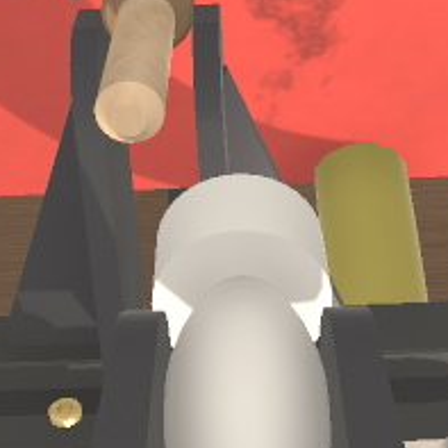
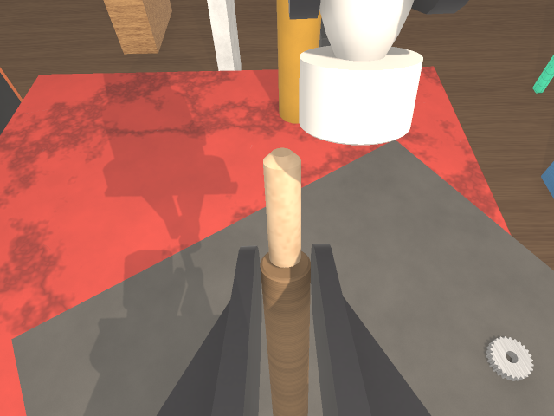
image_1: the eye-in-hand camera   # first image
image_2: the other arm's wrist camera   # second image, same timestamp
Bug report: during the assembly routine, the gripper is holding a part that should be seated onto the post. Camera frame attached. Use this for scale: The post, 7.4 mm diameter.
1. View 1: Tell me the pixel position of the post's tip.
[128, 120]
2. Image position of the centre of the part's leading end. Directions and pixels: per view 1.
[239, 242]
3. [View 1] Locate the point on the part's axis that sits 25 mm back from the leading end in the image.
[247, 425]
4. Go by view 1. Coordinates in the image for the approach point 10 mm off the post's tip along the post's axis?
[119, 171]
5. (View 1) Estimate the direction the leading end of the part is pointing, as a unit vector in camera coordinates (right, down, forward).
[-0.02, -0.54, 0.84]
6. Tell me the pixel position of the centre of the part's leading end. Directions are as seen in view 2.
[353, 123]
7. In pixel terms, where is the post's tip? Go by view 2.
[281, 152]
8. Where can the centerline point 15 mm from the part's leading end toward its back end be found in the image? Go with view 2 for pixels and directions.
[363, 14]
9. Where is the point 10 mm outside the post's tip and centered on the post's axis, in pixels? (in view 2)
[279, 100]
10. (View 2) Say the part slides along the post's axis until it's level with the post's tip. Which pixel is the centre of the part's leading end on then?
[348, 175]
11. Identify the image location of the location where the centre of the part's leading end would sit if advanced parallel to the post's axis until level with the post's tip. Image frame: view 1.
[238, 193]
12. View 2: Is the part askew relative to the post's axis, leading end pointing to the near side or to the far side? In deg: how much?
Near side, 1 degree
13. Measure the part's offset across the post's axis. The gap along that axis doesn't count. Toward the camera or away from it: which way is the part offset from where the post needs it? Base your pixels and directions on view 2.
Toward
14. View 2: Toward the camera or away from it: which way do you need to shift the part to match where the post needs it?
Away
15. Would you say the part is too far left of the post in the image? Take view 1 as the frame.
No
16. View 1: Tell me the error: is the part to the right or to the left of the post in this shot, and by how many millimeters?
To the right, 12.3 millimeters
